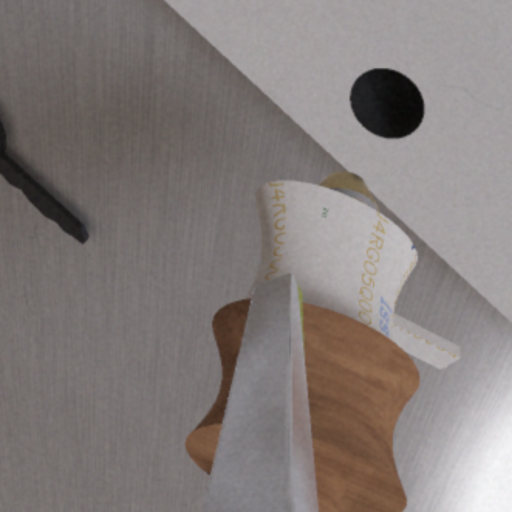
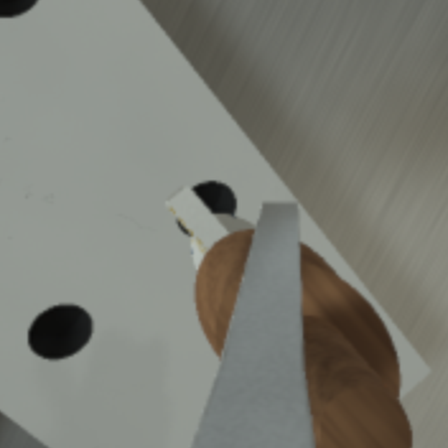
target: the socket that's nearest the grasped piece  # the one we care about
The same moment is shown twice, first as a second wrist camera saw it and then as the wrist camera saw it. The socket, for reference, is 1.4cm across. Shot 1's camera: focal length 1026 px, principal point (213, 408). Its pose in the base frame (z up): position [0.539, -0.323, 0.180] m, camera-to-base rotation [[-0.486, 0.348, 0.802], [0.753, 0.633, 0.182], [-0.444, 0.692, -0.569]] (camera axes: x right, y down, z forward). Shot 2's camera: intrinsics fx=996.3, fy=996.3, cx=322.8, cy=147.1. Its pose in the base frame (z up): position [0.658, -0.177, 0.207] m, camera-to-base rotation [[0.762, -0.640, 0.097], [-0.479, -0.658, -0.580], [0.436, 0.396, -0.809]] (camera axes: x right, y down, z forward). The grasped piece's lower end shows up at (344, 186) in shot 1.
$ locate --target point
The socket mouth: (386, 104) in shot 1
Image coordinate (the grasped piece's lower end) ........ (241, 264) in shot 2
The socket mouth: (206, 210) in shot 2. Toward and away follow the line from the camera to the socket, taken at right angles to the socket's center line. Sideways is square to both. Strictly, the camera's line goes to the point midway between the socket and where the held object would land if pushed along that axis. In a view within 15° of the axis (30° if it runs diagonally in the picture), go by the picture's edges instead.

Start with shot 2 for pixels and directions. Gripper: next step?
Swing the grasped piece's back end 19° further from the camera, pivoting on its tip. Move the grasped piece 1.1 mm to the right and 1.4 mm further from the camera. Then guide it straight in.

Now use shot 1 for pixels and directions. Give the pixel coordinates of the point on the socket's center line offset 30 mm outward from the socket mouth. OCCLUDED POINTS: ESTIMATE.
(322, 202)

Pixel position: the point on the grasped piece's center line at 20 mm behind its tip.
(328, 285)

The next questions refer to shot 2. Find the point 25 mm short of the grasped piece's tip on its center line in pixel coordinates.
(269, 302)

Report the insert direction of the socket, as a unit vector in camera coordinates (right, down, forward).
[-0.44, -0.40, 0.81]

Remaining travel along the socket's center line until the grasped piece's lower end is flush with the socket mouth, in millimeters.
24.7 mm

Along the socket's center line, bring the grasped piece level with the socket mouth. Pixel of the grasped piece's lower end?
(199, 208)

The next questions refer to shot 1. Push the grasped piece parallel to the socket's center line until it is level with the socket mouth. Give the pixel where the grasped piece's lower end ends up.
(396, 106)

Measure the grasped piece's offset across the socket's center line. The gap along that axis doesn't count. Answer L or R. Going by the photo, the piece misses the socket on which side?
R
